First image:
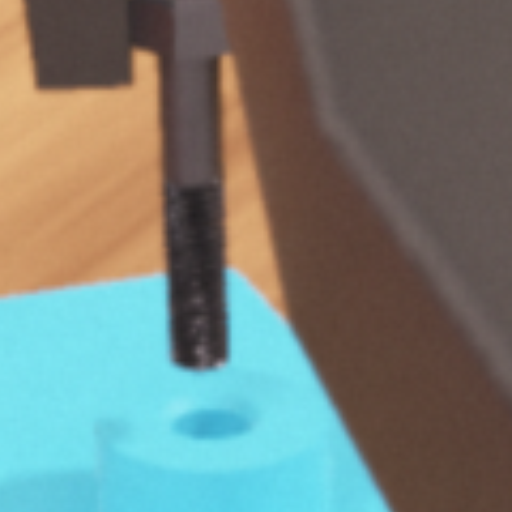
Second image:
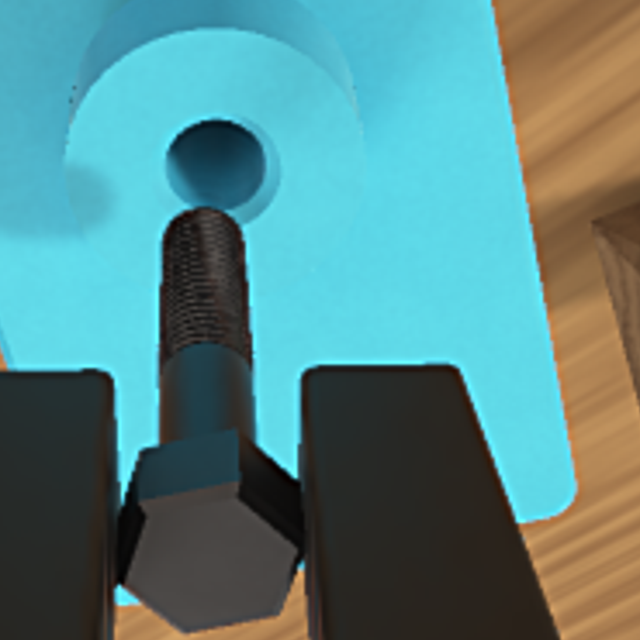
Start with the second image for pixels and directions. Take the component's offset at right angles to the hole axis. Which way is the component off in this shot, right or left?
It's off to the left.

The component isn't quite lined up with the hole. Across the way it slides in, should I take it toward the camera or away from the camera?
toward
